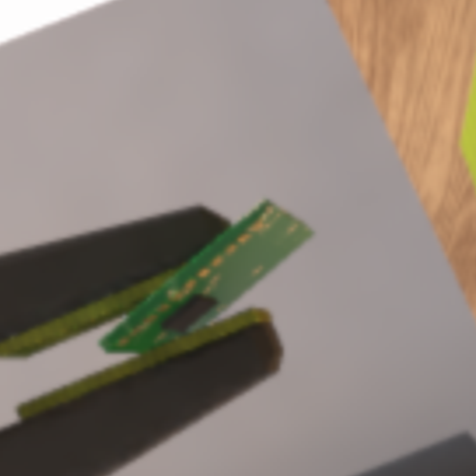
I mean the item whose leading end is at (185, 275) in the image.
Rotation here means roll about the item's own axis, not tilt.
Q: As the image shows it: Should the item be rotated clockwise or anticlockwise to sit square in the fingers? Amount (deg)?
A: 17° clockwise
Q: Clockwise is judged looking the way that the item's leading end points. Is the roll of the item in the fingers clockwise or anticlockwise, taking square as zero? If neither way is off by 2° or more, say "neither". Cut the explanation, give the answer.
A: clockwise
